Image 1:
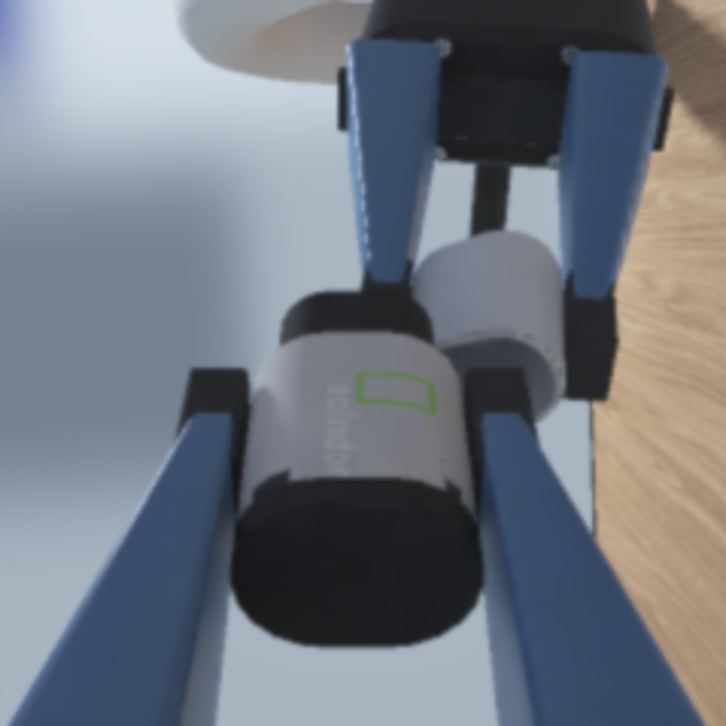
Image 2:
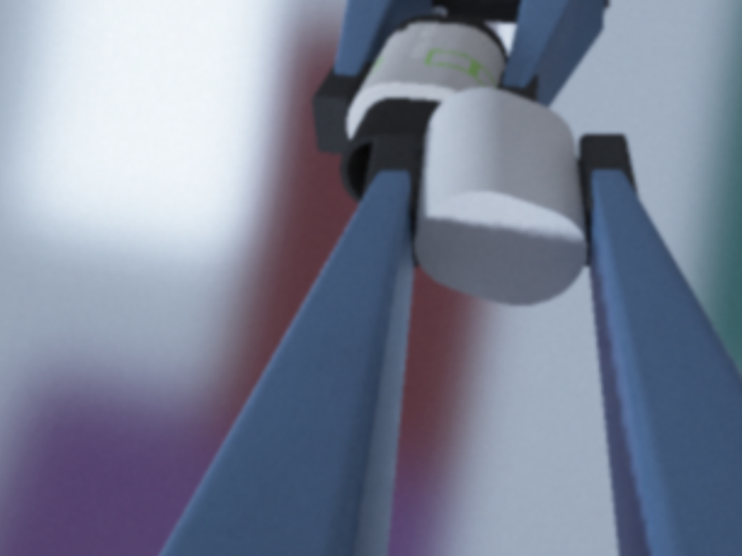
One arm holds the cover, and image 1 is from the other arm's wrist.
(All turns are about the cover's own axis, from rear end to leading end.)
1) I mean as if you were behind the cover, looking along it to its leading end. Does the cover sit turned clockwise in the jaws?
Yes

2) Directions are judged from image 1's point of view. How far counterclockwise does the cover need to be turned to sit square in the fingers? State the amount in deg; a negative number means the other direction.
-24.7

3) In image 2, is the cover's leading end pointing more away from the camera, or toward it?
Away

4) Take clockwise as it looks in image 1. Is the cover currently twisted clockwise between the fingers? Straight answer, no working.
No
